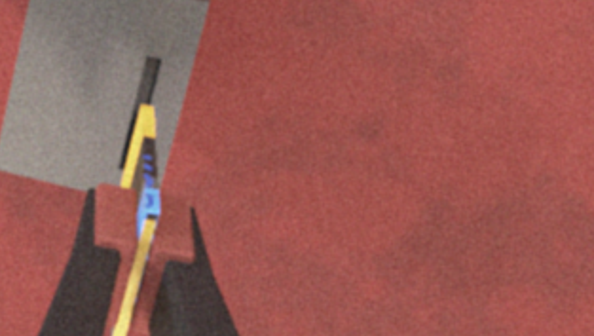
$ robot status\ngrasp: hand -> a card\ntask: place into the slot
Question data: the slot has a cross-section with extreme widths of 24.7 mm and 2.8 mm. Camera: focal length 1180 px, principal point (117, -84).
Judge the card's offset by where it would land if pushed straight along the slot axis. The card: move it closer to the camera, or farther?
Farther

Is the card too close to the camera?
Yes.

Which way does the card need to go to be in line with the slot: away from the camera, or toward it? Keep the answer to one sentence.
It needs to go away from the camera.

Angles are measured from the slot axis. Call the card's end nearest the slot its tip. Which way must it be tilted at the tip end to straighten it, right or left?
right

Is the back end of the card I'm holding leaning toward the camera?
No.

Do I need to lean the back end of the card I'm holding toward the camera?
Yes.
